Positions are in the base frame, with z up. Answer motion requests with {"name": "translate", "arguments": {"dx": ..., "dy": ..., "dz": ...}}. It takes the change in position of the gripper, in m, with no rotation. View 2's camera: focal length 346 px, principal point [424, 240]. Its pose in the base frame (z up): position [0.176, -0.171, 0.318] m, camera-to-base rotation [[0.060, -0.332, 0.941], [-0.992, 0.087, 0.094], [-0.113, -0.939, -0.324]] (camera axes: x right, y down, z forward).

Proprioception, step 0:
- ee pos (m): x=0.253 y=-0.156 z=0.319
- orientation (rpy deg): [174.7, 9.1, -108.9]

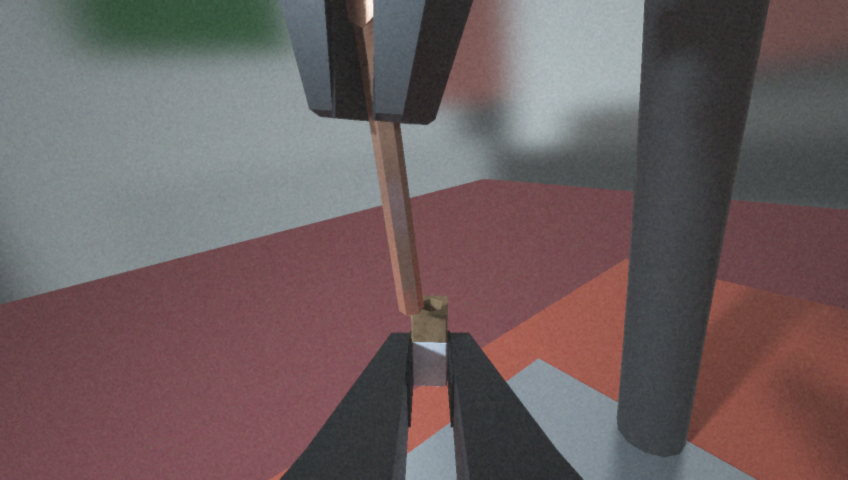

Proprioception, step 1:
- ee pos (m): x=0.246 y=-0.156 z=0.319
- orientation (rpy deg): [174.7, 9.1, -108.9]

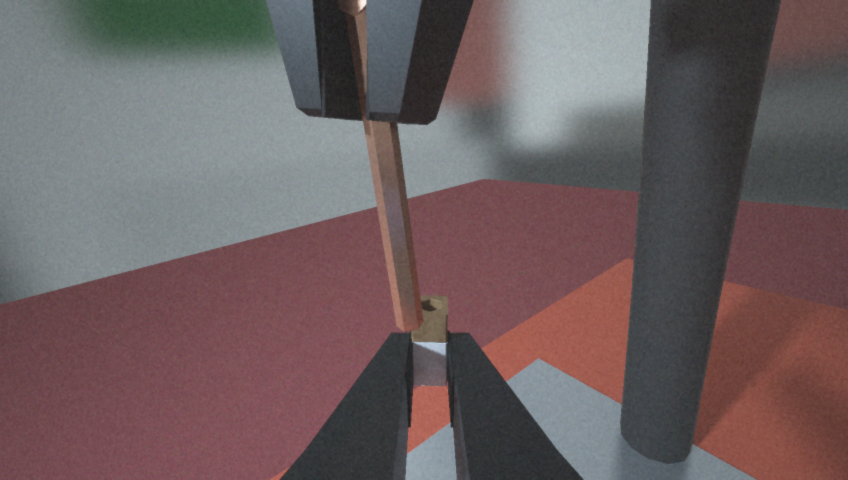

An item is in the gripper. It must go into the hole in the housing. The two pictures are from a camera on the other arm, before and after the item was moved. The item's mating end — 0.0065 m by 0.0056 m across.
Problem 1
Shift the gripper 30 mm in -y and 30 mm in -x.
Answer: {"name": "translate", "arguments": {"dx": -0.030, "dy": -0.030, "dz": 0.000}}
